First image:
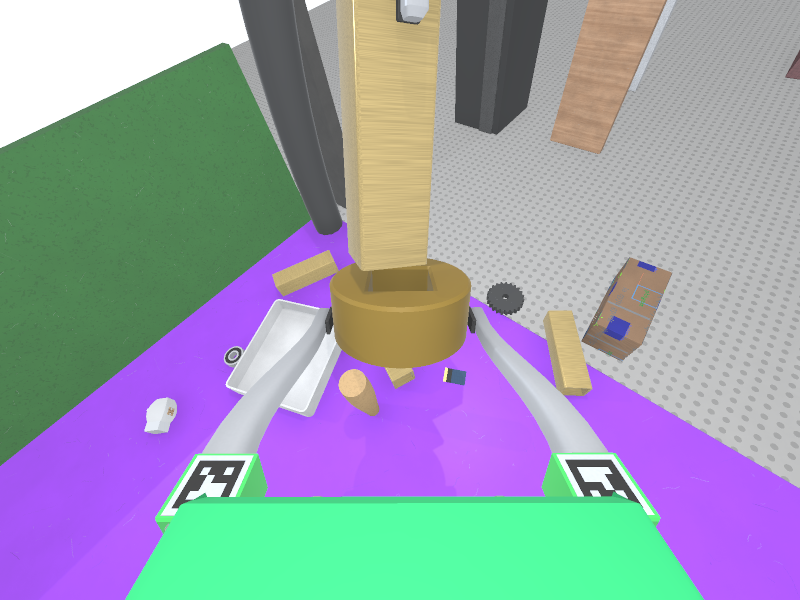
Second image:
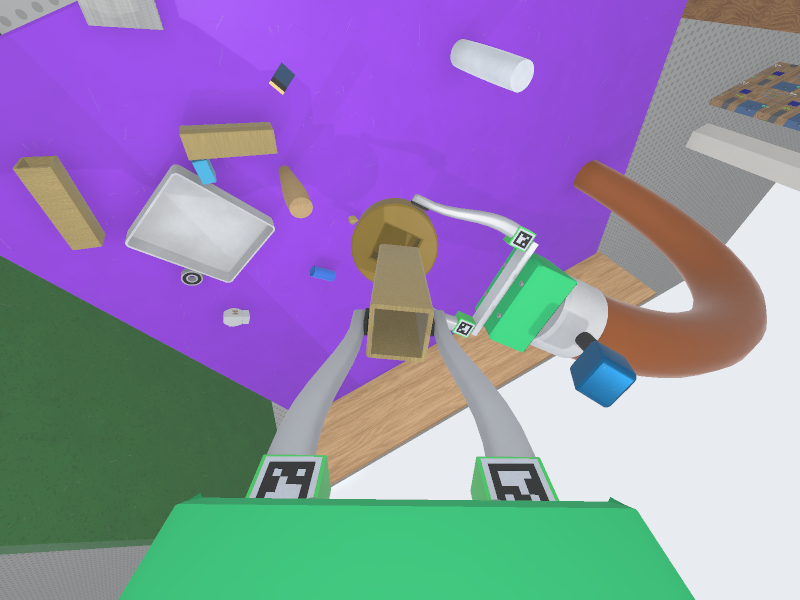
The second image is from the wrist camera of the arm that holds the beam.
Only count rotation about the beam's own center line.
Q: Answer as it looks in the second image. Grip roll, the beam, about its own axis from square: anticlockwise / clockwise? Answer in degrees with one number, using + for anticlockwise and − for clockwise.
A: -5.5
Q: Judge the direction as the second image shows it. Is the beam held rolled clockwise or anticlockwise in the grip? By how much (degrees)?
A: Clockwise, 5.5°
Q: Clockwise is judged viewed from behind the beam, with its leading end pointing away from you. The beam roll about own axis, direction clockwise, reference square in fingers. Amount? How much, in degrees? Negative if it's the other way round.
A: 5.5
